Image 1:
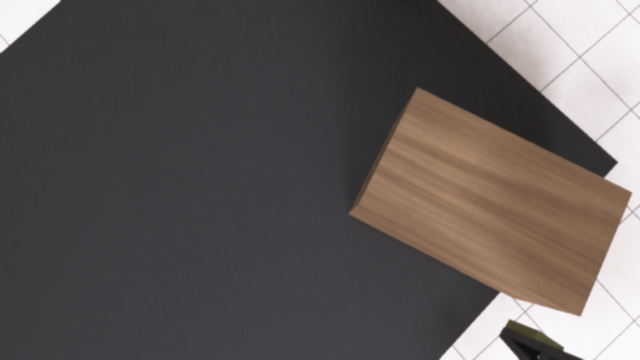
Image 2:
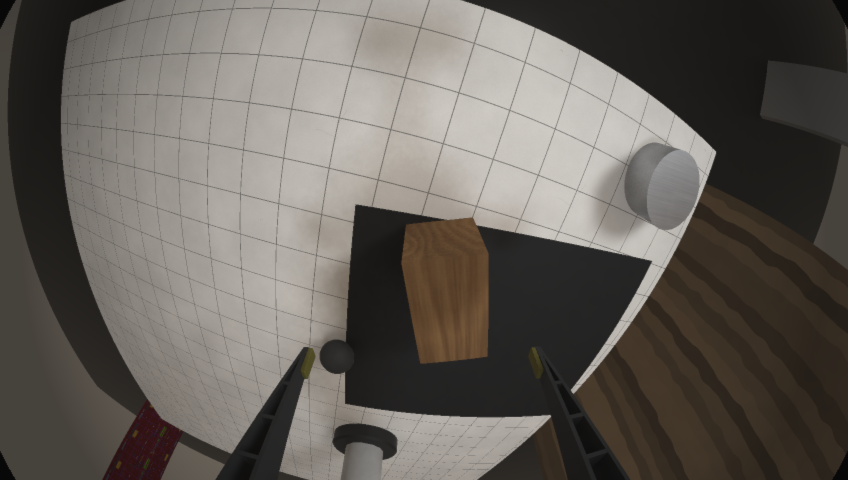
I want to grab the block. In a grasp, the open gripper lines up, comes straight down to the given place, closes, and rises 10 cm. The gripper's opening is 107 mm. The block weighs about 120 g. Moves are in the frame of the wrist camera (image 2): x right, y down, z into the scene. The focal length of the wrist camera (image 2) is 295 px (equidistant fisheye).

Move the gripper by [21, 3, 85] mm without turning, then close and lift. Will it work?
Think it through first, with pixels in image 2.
Open fingertips: [379, 317] and [516, 314]
Their height above the table: 19 mm
Way in: clear.
The fingers overlap it by 34 mm from their tips.
Width at the pads: 47 mm
Once gripped, the pads press on it about 5° from head-on.
Weight: about 120 g
Center of mass: [447, 291], 30 mm horizontally from the middle of where it's gripped
The pads can hold that.
Answer: Yes

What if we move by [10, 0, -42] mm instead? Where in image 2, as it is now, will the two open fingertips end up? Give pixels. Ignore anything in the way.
[301, 393] and [587, 385]

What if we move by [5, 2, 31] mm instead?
[340, 337] and [519, 336]
